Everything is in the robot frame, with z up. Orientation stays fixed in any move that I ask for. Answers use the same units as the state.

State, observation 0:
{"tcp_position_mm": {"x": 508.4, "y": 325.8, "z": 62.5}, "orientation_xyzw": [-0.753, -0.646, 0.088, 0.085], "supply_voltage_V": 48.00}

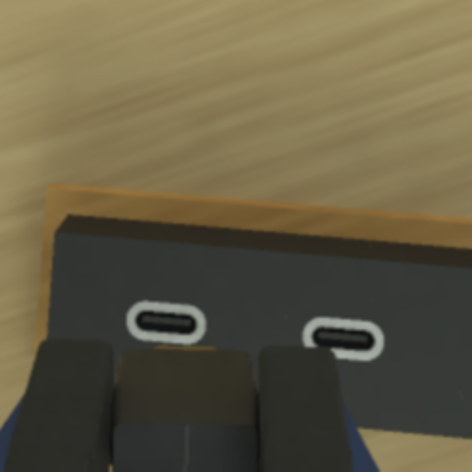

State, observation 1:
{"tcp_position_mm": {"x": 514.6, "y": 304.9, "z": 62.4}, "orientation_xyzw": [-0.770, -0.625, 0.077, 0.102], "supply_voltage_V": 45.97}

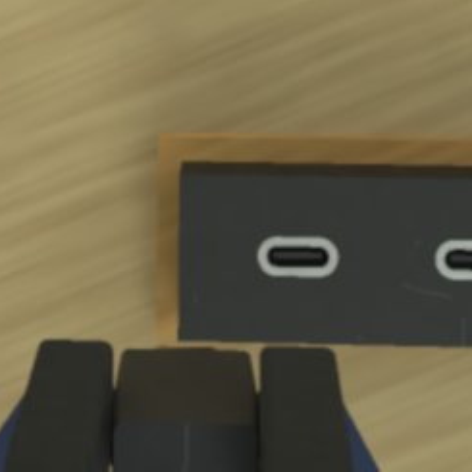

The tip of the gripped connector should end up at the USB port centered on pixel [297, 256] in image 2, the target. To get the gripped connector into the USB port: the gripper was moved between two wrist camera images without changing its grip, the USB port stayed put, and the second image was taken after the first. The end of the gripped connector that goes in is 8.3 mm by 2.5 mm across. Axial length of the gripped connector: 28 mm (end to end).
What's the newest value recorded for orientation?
[-0.770, -0.625, 0.077, 0.102]
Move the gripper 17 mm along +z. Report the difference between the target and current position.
{"x": 0.0, "y": 0.0, "z": 17.0}
